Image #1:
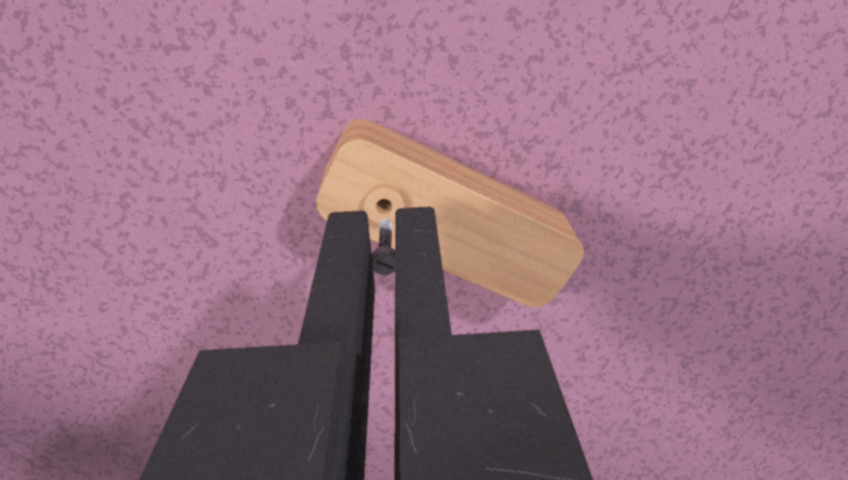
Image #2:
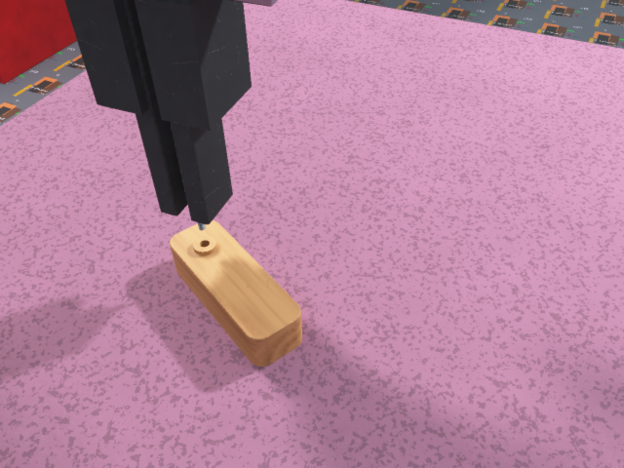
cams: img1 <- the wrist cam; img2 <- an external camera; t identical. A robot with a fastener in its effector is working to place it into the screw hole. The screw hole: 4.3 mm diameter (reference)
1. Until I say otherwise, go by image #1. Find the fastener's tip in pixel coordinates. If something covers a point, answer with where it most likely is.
(385, 223)

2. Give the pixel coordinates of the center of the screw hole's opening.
(384, 206)

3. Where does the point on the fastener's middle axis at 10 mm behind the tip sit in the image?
(385, 243)

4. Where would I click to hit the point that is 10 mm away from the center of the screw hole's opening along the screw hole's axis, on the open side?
(383, 224)

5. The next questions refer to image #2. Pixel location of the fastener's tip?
(202, 228)

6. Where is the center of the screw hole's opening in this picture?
(204, 243)

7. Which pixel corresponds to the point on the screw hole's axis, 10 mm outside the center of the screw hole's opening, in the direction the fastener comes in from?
(201, 226)

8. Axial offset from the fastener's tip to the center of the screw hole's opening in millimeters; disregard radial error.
9.4 mm

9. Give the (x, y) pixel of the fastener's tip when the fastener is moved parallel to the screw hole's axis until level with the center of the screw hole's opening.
(205, 244)

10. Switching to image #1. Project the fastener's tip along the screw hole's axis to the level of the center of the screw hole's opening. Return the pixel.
(386, 206)
